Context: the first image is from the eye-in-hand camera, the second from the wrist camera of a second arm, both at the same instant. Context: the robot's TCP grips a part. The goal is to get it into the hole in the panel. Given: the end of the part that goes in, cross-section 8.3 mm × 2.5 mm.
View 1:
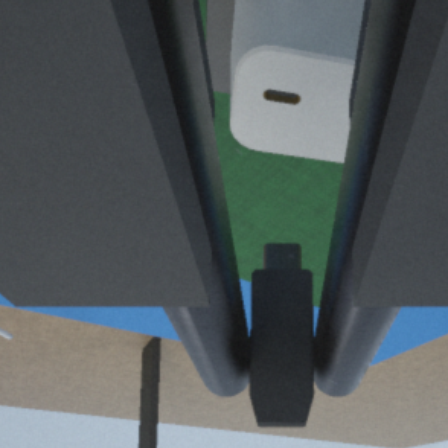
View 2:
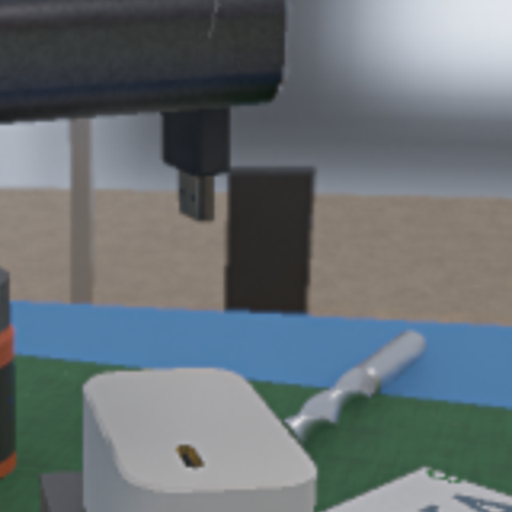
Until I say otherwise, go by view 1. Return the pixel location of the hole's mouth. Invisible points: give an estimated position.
(282, 97)
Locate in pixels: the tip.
(282, 245)
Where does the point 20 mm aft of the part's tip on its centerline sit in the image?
(282, 331)
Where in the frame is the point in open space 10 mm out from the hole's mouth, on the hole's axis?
(282, 136)
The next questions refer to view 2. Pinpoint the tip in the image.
(196, 217)
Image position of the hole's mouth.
(189, 456)
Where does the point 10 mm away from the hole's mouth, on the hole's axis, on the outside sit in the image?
(191, 393)
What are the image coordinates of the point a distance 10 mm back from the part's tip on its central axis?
(195, 146)
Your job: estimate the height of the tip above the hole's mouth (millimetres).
36.6
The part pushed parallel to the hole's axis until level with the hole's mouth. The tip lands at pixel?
(189, 456)
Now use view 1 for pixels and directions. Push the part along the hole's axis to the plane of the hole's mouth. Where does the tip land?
(282, 97)
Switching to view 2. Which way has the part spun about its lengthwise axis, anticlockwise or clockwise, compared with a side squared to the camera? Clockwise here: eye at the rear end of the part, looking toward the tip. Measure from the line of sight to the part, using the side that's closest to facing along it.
Anticlockwise
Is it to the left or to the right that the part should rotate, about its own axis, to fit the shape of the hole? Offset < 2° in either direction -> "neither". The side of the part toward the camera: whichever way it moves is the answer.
Left
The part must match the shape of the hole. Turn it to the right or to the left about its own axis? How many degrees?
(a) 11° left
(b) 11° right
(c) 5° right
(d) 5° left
a
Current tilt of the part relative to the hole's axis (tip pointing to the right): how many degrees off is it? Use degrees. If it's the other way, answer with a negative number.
2
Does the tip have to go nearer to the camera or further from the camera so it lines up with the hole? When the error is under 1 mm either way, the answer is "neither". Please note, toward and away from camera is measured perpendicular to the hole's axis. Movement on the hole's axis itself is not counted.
neither
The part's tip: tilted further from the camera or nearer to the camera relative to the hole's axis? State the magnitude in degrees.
1° further
